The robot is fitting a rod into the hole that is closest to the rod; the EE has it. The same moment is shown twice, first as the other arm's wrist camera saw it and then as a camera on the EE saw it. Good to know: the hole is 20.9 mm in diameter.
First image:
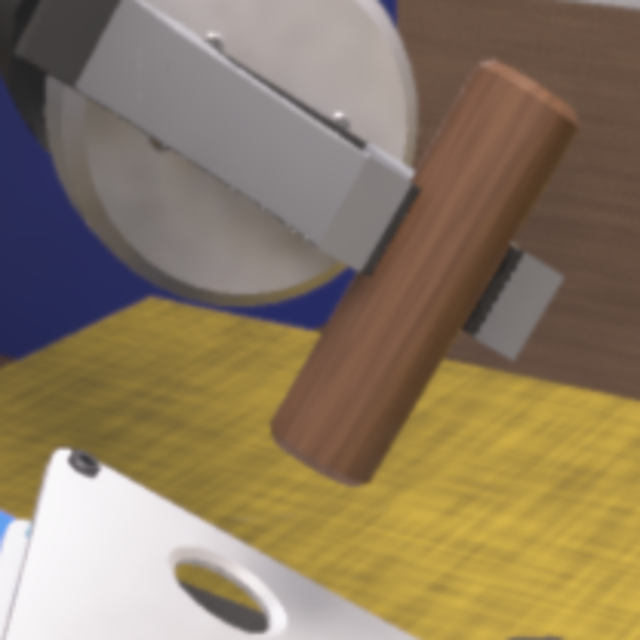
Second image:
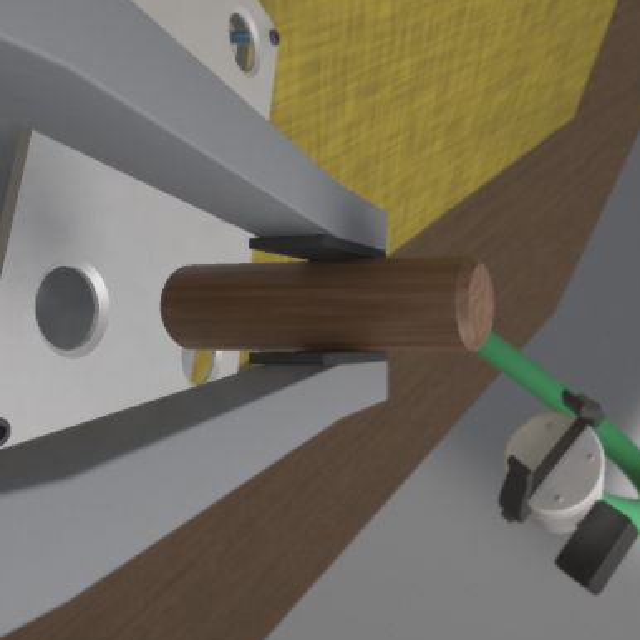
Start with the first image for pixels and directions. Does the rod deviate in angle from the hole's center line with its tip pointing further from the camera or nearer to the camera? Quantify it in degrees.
nearer, 12°
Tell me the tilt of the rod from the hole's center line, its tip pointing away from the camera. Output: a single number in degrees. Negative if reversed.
-12
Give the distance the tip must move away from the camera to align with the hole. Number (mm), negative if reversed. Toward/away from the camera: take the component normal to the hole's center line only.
-1.9
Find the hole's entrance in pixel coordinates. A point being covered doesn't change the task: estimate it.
(227, 590)
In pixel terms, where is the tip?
(314, 462)
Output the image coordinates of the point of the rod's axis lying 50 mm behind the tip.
(458, 216)
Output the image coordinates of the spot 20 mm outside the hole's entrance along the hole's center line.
(286, 507)
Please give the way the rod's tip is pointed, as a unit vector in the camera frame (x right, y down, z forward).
[-0.52, 0.84, 0.18]
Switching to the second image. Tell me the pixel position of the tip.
(187, 307)
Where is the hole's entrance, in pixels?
(74, 308)
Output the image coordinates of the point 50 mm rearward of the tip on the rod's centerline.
(374, 304)
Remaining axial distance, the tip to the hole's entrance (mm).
29.4 mm
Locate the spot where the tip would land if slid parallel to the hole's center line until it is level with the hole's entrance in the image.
(69, 306)
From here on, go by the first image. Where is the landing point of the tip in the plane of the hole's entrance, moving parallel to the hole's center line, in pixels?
(228, 585)
